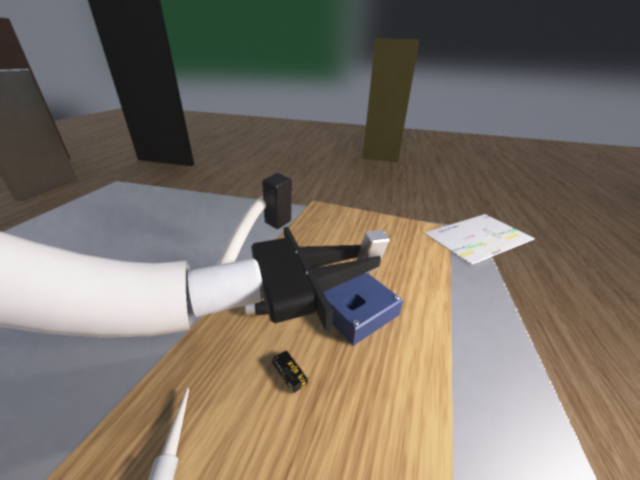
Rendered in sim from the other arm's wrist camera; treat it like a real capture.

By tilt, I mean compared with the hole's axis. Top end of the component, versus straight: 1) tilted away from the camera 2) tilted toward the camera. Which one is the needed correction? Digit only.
1
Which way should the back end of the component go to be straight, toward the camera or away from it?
Away from the camera, by 5°.
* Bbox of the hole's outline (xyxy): [341, 292, 367, 311]
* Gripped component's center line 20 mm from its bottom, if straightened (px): [367, 252]
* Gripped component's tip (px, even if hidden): [365, 267]
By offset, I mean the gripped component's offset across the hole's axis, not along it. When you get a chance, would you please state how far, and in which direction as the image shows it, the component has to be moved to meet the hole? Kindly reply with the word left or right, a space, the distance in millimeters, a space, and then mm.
left 7.4 mm
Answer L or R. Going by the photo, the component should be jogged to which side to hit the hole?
L
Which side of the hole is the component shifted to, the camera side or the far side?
The far side, 7.3 mm.
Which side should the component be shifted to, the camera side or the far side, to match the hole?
The camera side, 7.3 mm.
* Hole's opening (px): [354, 301]
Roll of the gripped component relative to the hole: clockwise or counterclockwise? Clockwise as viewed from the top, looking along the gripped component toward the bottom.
Clockwise
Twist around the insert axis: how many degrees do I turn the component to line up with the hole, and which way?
16°, counterclockwise
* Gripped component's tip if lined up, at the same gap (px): [358, 270]
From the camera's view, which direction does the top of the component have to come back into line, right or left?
Left
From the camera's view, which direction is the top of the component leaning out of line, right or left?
Right
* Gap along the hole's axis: 46.0 mm
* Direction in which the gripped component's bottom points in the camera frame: [-0.17, 0.76, 0.63]
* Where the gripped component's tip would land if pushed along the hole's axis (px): [361, 298]
